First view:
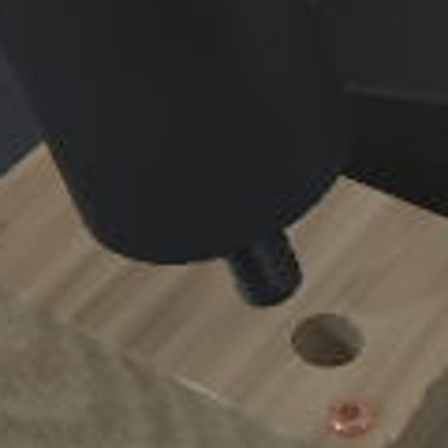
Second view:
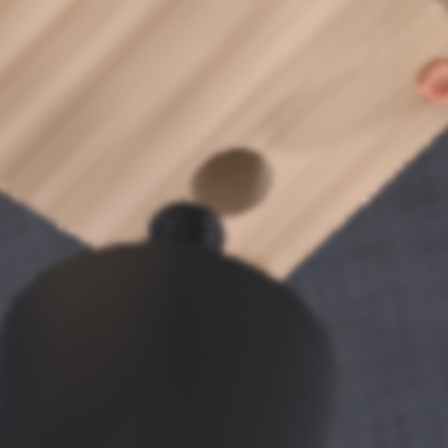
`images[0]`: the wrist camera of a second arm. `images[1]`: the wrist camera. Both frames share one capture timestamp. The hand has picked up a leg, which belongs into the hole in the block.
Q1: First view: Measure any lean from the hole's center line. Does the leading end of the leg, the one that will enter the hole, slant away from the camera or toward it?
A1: away
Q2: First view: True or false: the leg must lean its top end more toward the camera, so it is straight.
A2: False
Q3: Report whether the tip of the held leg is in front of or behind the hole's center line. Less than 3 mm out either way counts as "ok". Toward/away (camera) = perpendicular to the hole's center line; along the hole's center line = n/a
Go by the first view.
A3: ok
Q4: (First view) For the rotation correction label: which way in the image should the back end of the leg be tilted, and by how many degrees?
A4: Right, 16°
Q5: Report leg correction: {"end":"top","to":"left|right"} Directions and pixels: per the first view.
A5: {"end":"top","to":"right"}
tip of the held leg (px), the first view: [271, 283]
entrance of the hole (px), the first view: [327, 340]
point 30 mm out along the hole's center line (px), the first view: [328, 149]
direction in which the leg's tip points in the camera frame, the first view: [0.32, 0.77, 0.55]
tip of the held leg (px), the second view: [187, 229]
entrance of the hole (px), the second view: [231, 183]
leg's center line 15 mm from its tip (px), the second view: [172, 328]
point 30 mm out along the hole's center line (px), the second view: [295, 376]
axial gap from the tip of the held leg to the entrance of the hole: 8.9 mm
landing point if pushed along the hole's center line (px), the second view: [171, 176]
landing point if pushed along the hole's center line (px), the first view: [272, 336]
